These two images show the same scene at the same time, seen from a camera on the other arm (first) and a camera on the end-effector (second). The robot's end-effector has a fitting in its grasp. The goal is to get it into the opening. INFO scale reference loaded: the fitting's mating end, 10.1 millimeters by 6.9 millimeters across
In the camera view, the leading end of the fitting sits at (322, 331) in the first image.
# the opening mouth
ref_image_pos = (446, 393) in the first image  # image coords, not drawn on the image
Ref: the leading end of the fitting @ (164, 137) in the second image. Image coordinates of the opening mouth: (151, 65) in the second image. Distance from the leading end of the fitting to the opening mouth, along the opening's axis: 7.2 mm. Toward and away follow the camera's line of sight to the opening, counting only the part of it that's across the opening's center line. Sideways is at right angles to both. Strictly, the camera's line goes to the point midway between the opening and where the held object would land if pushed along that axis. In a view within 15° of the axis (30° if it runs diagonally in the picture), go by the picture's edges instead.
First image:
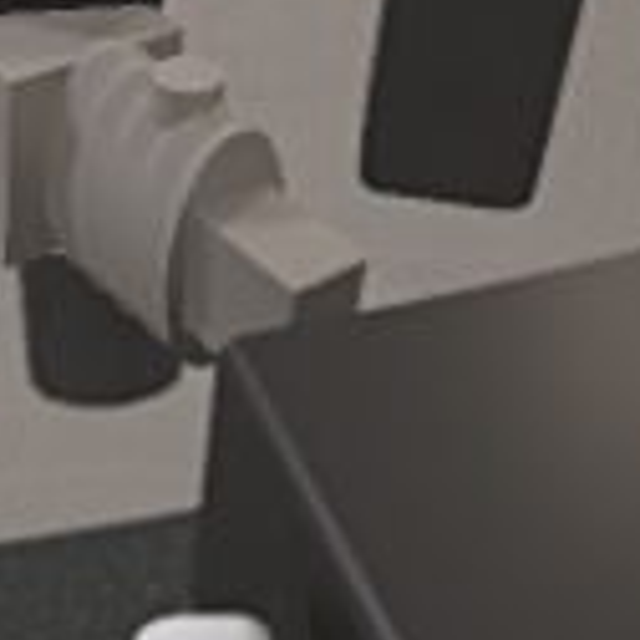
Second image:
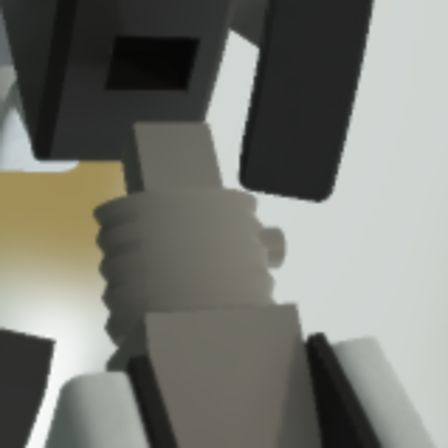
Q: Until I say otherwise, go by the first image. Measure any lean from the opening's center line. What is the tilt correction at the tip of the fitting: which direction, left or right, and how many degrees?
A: Left, 17°
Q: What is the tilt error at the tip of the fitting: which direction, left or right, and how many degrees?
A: Right, 17°
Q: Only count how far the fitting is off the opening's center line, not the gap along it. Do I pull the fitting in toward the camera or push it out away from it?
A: Push it out away from the camera, 4 mm.
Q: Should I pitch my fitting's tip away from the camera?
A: No.
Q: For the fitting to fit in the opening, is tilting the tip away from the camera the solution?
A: No
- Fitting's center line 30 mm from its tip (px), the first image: (71, 130)
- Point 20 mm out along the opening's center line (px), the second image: (195, 163)
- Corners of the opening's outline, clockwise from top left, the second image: (116, 37), (198, 39), (184, 92), (105, 91)
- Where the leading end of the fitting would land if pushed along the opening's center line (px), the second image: (150, 104)
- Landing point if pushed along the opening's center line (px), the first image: (364, 400)
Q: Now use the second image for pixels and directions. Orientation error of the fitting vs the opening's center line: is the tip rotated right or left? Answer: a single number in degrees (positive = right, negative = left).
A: +10
